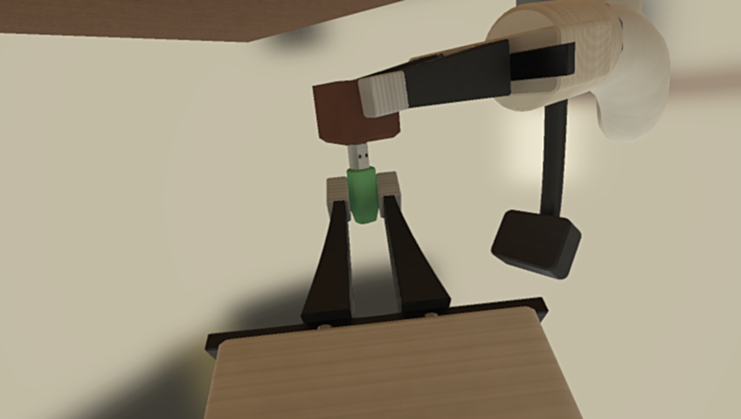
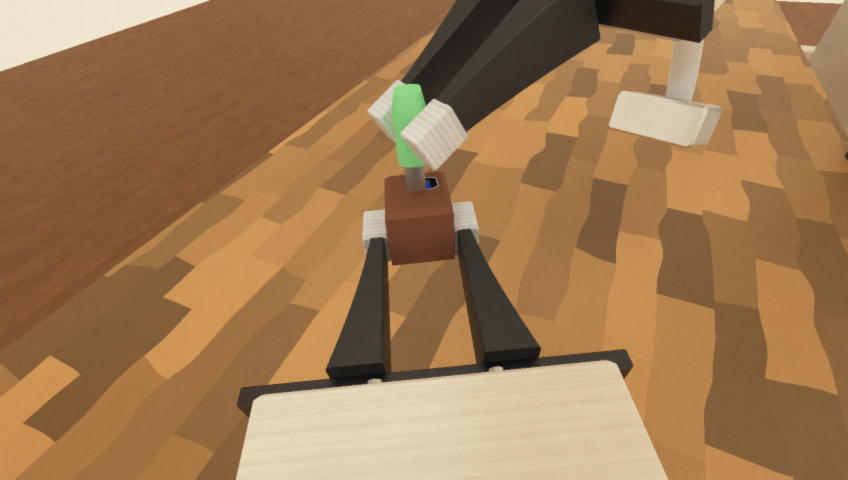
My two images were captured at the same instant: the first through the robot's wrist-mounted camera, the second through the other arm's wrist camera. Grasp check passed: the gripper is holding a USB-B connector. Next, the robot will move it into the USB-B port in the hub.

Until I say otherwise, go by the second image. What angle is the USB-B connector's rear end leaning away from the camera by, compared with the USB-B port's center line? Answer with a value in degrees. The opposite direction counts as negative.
0
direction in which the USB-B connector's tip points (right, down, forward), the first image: [-0.09, -0.95, -0.29]
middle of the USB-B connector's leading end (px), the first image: (358, 143)
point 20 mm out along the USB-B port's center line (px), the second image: (424, 137)
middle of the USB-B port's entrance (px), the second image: (427, 183)
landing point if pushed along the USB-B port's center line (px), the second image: (416, 188)
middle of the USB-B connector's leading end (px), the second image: (415, 186)
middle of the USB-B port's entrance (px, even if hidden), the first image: (356, 142)

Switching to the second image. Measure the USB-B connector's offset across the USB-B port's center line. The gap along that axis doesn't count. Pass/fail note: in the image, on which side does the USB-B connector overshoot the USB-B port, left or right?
Left
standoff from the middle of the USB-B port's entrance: 1.2 mm
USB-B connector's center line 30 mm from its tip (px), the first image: (364, 204)
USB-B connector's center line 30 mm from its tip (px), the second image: (409, 113)
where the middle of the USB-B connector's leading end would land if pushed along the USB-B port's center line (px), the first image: (357, 140)

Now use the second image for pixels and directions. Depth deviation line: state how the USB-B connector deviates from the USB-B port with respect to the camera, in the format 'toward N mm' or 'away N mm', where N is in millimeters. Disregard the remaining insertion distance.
toward 3.3 mm

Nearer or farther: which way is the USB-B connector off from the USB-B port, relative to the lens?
Nearer
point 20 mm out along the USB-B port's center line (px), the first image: (361, 185)

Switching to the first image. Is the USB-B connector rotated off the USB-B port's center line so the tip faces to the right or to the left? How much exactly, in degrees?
0°
